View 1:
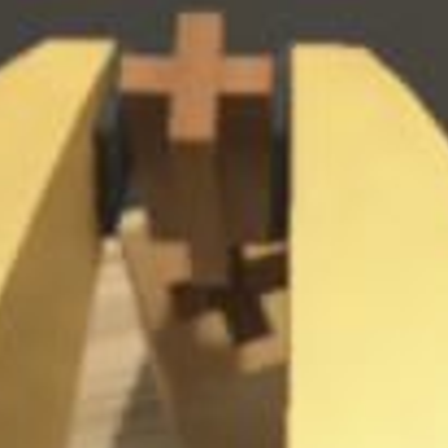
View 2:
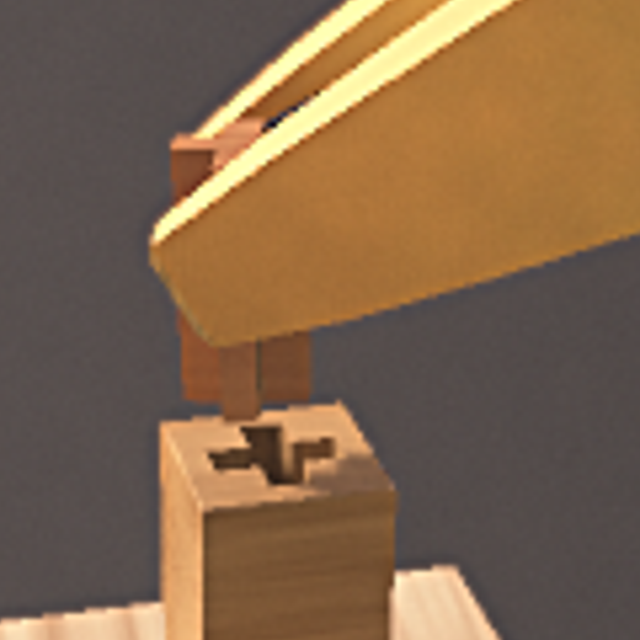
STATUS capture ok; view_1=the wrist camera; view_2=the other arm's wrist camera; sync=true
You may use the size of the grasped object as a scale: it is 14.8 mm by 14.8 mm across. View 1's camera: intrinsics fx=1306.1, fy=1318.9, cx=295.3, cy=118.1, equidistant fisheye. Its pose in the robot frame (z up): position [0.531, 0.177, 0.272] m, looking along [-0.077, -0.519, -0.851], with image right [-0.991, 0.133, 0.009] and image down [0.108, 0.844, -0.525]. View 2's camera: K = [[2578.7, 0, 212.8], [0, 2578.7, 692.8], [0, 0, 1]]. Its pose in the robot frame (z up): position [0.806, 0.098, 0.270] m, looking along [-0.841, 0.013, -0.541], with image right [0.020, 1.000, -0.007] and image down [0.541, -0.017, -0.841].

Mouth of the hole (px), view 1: [233, 284]
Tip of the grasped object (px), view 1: [213, 228]
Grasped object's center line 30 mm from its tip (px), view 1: [196, 81]
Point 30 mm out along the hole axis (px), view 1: [224, 163]
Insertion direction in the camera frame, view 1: [-0.01, 0.52, 0.85]
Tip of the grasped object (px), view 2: [247, 394]
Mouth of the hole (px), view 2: [275, 454]
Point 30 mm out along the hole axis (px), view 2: [277, 221]
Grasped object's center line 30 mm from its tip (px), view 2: [238, 153]
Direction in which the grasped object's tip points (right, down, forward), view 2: [0.04, 0.84, 0.55]
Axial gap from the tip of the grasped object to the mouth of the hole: 8.9 mm
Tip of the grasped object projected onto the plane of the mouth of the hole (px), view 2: [247, 461]
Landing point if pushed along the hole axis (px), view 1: [216, 261]

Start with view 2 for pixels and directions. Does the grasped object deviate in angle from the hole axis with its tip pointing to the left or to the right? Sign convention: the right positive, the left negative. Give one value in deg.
2

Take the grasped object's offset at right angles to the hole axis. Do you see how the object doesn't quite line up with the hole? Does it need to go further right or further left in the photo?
It needs to go further right.

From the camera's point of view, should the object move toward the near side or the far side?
Toward the far side.

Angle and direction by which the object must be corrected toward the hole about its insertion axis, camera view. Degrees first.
20° counterclockwise

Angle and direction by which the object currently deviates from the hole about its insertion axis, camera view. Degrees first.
20° clockwise

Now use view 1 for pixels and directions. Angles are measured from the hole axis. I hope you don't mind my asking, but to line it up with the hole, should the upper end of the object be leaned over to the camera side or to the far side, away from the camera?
Camera side

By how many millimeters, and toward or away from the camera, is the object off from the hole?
3.4 mm away from the camera.

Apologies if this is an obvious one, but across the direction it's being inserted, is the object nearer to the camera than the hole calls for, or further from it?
further
